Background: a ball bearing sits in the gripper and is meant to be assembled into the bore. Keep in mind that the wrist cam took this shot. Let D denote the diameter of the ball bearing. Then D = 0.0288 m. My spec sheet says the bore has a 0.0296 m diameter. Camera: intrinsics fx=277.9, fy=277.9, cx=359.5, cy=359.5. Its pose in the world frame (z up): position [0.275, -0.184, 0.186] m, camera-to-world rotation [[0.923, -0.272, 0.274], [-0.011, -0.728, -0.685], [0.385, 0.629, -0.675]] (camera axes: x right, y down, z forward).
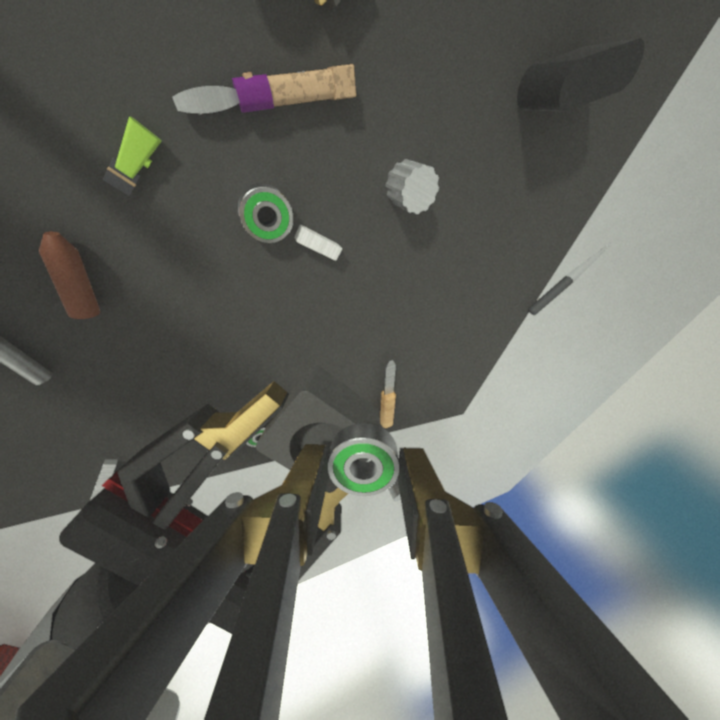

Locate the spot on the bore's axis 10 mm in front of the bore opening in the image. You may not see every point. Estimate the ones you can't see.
(319, 467)
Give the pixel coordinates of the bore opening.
(323, 450)
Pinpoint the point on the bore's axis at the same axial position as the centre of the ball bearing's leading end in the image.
(322, 451)
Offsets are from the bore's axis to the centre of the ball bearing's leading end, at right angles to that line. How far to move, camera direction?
2.5 mm away from the camera.
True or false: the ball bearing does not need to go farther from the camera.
False
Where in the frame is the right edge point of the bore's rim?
(356, 454)
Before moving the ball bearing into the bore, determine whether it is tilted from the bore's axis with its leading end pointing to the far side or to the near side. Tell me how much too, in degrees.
far side, 2°
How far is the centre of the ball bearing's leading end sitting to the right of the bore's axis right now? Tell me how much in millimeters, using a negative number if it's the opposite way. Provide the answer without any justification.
+17.6
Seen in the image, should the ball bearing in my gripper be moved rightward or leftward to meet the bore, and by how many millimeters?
Leftward, 17.6 mm
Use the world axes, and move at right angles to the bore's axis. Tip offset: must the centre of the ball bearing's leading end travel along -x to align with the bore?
yes
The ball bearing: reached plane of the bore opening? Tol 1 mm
yes
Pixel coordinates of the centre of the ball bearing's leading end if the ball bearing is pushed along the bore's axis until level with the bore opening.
(363, 450)
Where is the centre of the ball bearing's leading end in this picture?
(363, 451)
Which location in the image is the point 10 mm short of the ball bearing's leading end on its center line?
(363, 468)
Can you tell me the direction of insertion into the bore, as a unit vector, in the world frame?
[0.38, -0.35, -0.86]
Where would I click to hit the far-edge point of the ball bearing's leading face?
(360, 477)
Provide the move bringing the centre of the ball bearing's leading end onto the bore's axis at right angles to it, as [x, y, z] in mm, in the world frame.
[-16.3, -0.4, -7.1]
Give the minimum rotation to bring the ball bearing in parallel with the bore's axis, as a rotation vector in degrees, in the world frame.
[2, 0, 1]
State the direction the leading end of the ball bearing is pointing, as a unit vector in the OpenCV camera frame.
[0.03, -0.35, 0.94]
